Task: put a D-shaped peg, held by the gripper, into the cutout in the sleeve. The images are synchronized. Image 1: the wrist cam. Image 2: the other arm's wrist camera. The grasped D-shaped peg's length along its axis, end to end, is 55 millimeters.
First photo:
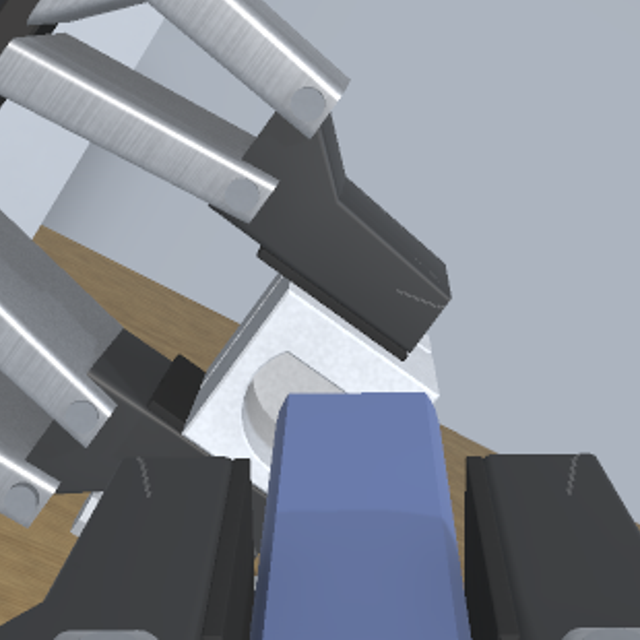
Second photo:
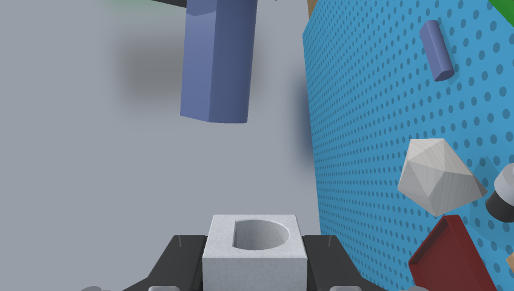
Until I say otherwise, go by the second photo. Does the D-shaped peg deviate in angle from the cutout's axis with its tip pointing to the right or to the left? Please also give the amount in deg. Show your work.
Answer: Tip at (211, 119)
20 mm back along its center line: (217, 38)
If it were straight, that would be at (209, 37)
The difference has a component of 7.5 px to the right
At about 4.13 px/mm, that's 7.5 / 4.13 = 1.8 mm
Its back end leans asin(1.8 / 20) = 5° that way, so its tip points to the left
Final answer: 5° left
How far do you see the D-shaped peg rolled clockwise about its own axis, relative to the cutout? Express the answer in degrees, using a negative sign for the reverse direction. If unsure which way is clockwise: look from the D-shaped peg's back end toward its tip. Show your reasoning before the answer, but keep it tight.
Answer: Across its tip, its midline runs from (186, 118) to (234, 119)
Matched to the cutout, that would run from (183, 116) to (239, 121)
So it's rolled about 37° anticlockwise
Final answer: -37
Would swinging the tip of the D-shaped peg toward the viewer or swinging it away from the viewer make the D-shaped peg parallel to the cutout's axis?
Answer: Away
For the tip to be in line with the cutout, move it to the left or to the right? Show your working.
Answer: Tip at (211, 119), cutout at (254, 232)
Gap along the axis ≈ 30.9 mm
Pushed straight in, it lands at (214, 232)
Its miss has a component of 40.4 px to the left
Scale that way ≈ 3.71 px/mm
Offset = 40.4 / 3.71 = 10.9 mm
Final answer: Right
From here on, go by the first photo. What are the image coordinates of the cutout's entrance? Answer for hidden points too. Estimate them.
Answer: (309, 416)
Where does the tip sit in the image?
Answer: (357, 436)
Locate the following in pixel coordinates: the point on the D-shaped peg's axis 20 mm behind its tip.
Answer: (358, 534)
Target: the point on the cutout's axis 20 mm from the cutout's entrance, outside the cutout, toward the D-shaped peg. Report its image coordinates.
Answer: (302, 473)
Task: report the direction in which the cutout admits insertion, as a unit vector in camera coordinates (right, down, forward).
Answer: [0.03, -0.12, 0.99]
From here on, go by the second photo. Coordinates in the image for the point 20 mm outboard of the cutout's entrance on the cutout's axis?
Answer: (254, 160)
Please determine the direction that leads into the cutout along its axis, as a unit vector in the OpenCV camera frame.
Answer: [0.00, 0.98, 0.21]
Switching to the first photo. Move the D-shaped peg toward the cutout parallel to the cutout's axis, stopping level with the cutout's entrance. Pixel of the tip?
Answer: (358, 353)
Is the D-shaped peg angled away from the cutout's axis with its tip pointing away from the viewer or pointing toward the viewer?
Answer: Toward
